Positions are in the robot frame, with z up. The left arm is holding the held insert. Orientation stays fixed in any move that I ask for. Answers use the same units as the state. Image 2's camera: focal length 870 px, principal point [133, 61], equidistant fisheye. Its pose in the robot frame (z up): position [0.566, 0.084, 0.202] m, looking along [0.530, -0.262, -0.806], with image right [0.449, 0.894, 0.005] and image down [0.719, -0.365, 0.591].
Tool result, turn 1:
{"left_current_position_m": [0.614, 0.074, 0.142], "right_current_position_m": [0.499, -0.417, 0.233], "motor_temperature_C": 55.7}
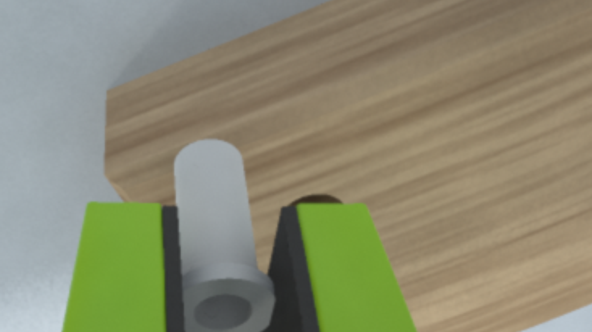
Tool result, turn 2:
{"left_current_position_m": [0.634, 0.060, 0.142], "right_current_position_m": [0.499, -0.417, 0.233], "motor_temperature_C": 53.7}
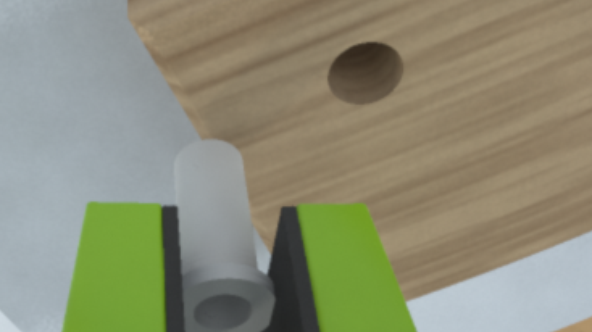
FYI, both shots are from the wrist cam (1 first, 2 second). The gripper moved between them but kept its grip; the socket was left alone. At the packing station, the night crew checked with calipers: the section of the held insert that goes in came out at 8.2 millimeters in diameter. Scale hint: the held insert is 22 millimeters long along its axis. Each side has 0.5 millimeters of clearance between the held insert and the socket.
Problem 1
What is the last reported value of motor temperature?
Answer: 53.7 C

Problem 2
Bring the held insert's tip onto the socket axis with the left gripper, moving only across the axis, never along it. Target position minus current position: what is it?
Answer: [-0.002, 0.021, 0.000]

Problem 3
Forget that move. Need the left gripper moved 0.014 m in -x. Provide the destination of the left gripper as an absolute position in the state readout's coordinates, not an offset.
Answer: [0.620, 0.060, 0.142]
